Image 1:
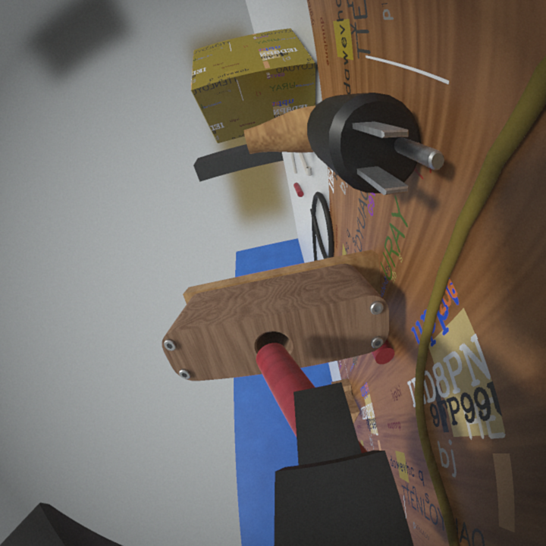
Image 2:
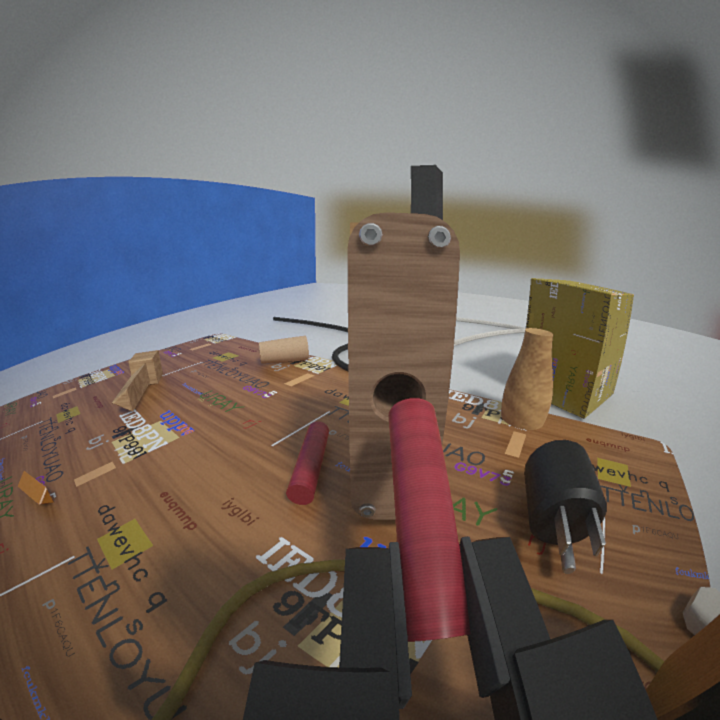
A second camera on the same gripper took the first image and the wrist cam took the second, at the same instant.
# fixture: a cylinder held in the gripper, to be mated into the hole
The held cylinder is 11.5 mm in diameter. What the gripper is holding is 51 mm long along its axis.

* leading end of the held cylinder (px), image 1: [271, 357]
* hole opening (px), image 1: [273, 347]
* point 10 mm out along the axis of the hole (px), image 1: [273, 363]
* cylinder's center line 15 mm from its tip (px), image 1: [287, 381]
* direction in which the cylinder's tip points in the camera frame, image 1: [-0.33, -0.25, 0.91]
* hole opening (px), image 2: [398, 398]
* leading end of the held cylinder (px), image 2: [411, 414]
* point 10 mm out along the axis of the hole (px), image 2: [402, 416]
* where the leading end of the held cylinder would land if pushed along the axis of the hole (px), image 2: [407, 397]
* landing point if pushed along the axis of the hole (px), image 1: [272, 342]

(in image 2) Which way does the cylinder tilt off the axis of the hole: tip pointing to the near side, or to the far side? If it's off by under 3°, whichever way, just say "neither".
near side

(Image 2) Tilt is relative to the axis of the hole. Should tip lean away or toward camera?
away

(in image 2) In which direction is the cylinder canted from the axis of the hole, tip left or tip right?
right

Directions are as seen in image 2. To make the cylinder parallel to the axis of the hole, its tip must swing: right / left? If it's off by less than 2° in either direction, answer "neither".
left

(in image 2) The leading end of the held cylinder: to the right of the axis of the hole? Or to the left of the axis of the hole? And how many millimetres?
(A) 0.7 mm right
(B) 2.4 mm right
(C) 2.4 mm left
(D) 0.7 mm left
B

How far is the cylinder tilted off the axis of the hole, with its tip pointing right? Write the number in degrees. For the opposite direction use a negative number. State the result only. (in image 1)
-20

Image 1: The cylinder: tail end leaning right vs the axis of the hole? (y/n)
yes
